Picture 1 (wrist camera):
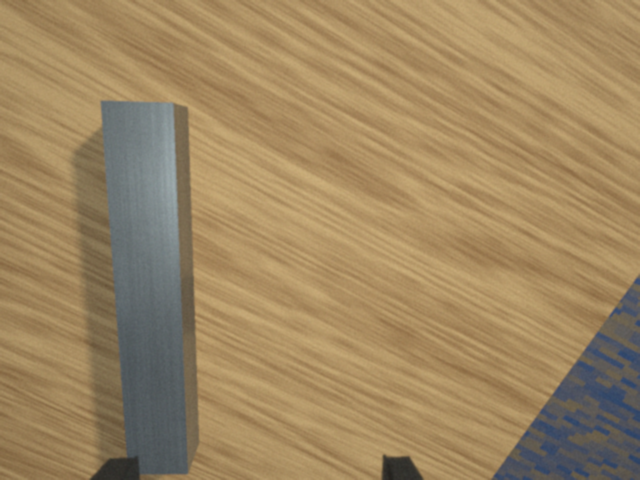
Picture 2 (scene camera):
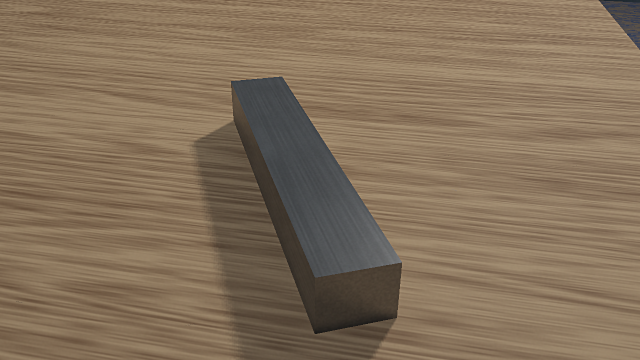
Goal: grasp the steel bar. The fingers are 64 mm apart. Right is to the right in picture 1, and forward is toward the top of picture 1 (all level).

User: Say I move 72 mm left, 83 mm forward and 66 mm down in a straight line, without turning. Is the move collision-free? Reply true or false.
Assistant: true
